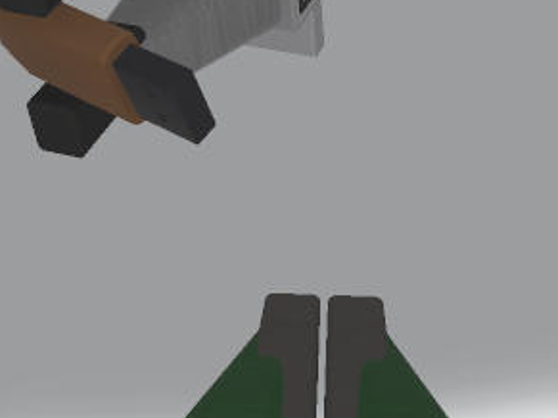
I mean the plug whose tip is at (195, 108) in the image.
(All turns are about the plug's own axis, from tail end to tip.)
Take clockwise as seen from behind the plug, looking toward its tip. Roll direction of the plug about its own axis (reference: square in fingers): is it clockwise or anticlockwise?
clockwise
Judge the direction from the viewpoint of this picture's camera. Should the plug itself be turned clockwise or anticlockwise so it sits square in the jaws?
clockwise
